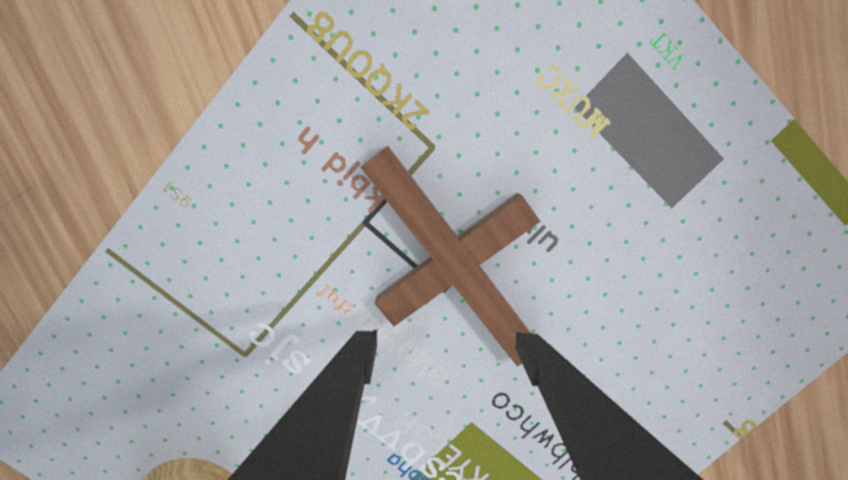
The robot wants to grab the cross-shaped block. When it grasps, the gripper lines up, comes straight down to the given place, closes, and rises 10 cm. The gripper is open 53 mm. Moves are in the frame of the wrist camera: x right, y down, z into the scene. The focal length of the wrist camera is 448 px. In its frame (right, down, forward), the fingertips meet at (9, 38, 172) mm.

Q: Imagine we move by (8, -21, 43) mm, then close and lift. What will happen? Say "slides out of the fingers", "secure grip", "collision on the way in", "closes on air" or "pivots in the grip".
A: closes on air

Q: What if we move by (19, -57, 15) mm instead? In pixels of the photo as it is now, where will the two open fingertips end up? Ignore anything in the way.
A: (427, 191) and (554, 194)
